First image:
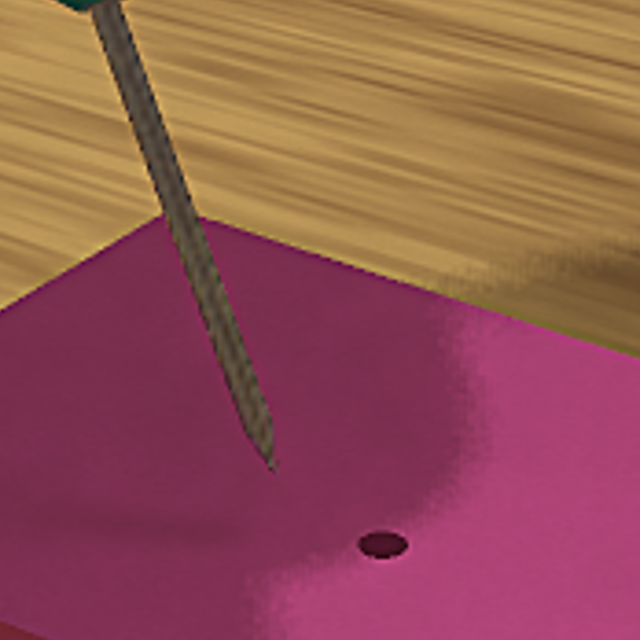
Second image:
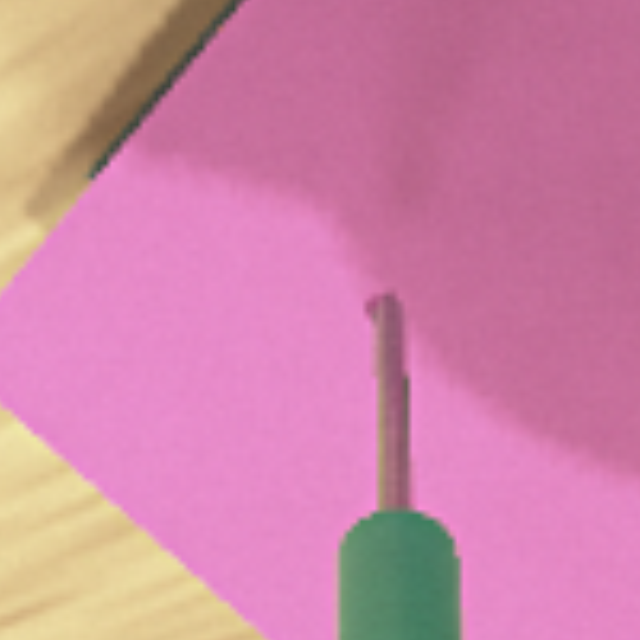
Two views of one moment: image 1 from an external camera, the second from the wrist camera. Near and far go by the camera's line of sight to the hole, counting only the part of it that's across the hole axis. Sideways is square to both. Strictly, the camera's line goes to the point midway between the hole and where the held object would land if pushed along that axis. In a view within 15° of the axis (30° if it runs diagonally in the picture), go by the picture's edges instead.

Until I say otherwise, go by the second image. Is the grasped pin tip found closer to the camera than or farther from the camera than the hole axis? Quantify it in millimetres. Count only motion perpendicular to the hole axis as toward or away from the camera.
8.4 mm closer
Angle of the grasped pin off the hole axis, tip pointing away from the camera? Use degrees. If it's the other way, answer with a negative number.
31
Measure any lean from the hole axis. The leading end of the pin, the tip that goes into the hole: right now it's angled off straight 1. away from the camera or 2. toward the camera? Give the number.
1
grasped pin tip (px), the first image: (275, 473)
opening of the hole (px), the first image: (382, 545)
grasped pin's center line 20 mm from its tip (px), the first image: (180, 213)
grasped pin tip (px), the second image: (389, 292)
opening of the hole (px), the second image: (386, 315)
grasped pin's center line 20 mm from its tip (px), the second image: (393, 426)
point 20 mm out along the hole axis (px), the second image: (260, 486)
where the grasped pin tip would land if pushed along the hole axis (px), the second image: (418, 253)
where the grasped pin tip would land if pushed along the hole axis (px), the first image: (279, 524)
